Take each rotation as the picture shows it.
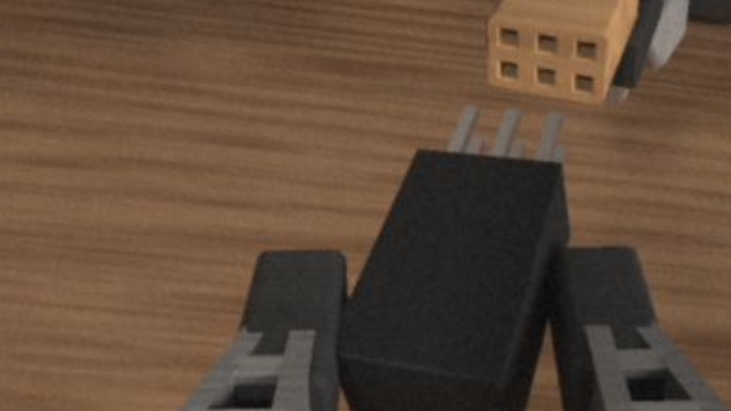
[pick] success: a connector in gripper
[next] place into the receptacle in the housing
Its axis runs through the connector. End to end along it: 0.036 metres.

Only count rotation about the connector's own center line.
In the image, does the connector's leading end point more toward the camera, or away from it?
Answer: Away
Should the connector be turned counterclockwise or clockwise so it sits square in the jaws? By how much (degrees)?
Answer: 10° clockwise
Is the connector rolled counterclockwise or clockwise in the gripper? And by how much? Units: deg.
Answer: 10° counterclockwise
